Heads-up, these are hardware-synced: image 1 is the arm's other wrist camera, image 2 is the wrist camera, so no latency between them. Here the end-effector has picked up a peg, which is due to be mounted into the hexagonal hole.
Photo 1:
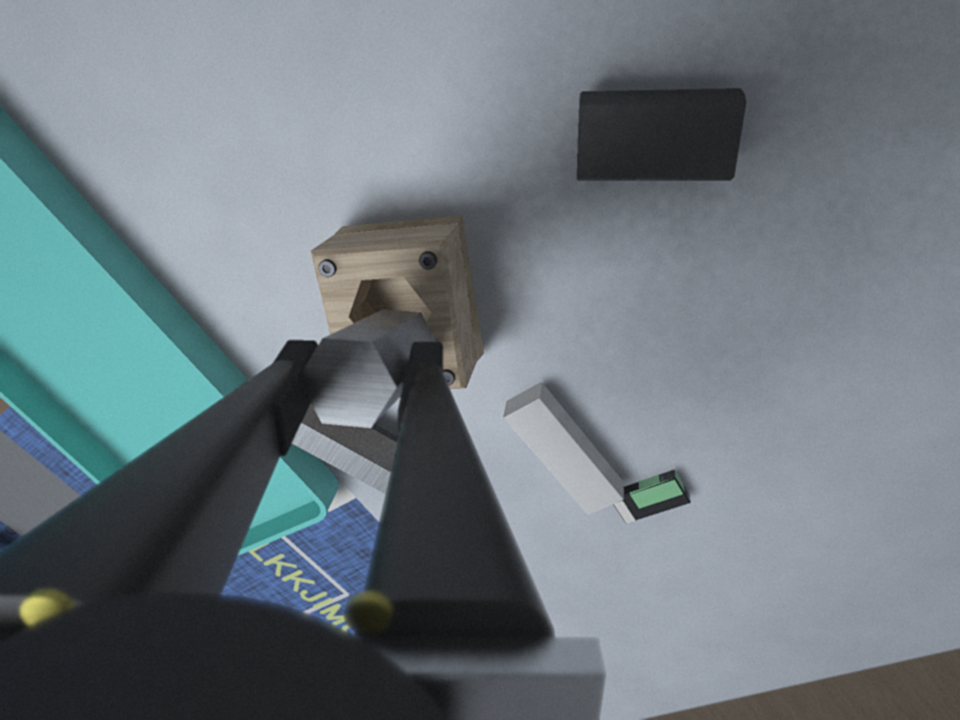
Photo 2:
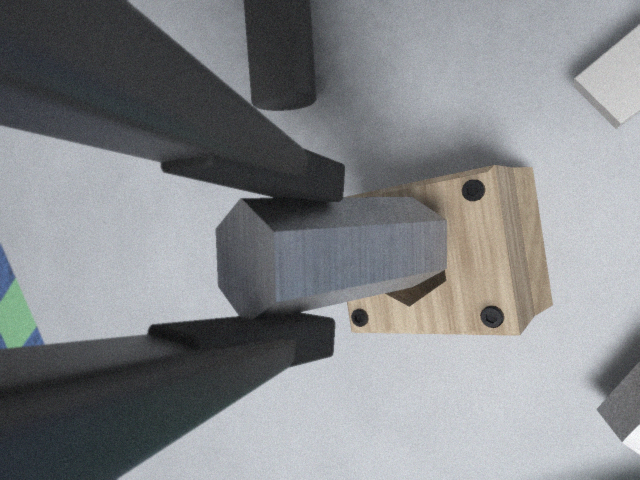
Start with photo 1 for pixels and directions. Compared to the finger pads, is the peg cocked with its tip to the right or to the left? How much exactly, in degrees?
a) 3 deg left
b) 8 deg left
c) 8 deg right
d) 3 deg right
c
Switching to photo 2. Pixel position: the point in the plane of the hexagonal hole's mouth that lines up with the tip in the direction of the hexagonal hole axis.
(423, 239)
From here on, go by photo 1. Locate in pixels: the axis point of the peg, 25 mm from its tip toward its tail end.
(378, 359)
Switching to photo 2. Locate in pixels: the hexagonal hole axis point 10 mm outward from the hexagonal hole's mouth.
(386, 264)
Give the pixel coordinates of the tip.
(412, 242)
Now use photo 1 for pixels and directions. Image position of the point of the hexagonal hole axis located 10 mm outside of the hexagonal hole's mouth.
(379, 326)
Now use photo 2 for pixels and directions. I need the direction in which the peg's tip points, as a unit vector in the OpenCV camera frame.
[0.76, -0.07, 0.64]
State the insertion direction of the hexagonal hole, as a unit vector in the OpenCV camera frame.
[0.60, -0.11, 0.80]
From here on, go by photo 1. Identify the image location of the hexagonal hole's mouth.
(389, 314)
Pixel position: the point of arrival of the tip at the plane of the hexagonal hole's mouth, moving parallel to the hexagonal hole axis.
(407, 334)
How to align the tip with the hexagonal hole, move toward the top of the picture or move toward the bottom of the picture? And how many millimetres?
6.6 mm up
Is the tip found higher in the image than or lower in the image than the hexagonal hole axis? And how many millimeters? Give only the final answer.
6.6 mm lower
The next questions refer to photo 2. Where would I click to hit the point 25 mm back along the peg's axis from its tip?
(345, 250)
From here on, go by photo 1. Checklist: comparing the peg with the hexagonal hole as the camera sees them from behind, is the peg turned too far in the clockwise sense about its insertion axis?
Yes
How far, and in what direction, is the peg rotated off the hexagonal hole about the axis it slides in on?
8 degrees clockwise
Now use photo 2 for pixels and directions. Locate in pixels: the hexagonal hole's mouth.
(402, 259)
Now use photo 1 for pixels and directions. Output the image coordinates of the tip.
(401, 343)
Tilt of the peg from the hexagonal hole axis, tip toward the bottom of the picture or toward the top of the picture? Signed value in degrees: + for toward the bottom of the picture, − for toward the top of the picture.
13
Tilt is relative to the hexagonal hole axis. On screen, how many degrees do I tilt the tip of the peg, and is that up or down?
13°, up
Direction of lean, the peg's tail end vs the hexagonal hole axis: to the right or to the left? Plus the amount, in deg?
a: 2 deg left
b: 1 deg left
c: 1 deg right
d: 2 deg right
d
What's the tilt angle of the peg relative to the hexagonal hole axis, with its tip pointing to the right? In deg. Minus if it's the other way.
-2
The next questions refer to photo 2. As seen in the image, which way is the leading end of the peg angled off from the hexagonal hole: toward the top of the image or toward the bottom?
bottom
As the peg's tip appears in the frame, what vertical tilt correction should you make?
Tip tilted up
